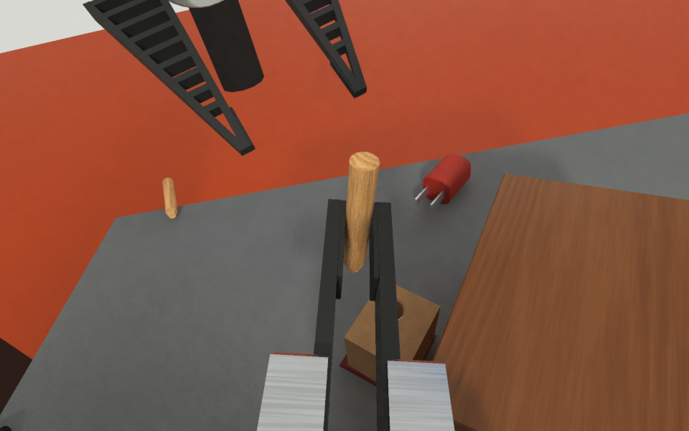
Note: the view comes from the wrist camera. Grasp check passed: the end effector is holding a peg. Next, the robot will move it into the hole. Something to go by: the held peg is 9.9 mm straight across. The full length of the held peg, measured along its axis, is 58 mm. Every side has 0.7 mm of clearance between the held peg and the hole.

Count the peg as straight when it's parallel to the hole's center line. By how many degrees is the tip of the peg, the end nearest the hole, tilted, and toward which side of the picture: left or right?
7° to the left
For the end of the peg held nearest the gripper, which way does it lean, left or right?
right
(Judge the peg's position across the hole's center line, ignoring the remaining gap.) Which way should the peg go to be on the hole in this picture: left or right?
right
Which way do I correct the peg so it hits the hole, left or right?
right
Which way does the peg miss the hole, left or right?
left
